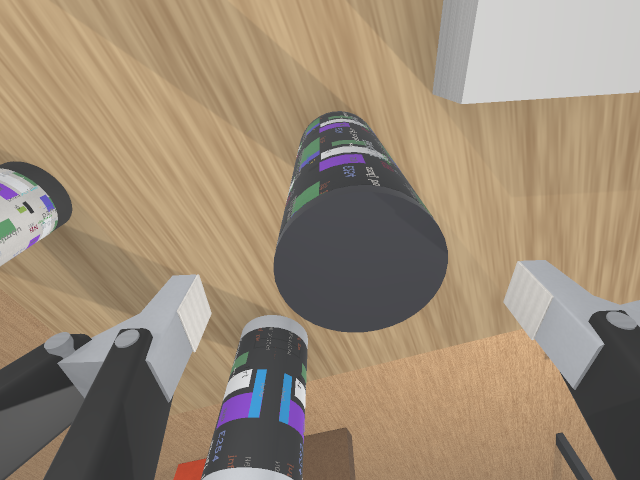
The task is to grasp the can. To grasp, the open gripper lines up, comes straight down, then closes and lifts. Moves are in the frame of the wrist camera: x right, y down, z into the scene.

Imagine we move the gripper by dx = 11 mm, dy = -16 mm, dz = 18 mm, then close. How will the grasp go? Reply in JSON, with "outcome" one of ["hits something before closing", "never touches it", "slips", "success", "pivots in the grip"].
{"outcome": "success"}

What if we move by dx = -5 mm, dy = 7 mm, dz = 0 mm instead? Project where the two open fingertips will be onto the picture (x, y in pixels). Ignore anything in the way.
(189, 318) and (492, 306)

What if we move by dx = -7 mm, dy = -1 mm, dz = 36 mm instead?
(220, 277) and (437, 268)
